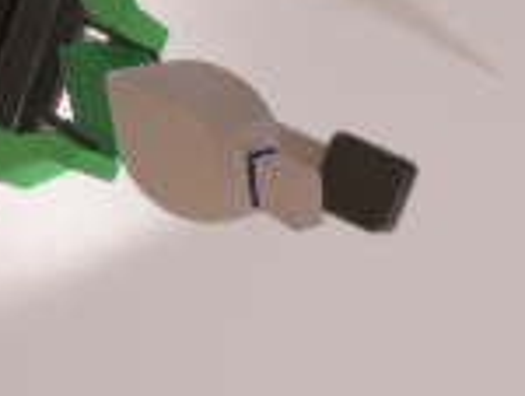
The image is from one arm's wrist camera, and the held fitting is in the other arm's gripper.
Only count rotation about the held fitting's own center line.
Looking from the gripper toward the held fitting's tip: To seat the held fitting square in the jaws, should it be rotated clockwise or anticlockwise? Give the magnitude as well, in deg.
anticlockwise, 31.3 degrees

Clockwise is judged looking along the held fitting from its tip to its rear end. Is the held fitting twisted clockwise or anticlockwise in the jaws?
anticlockwise
